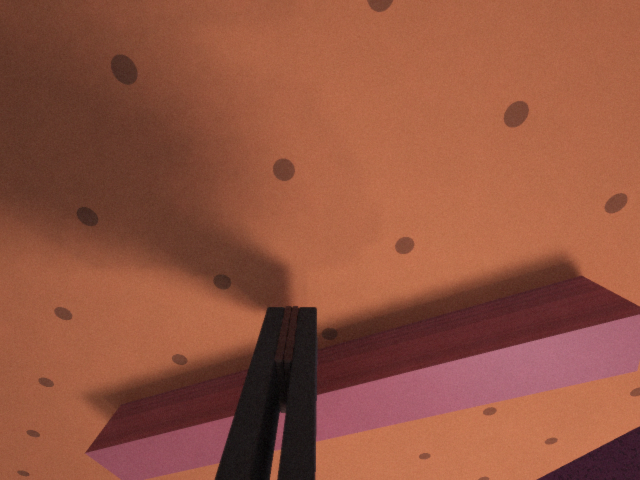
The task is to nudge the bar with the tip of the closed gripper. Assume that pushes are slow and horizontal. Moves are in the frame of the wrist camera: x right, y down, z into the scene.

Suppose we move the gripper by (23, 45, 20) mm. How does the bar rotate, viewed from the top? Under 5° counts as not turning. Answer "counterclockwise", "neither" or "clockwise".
clockwise
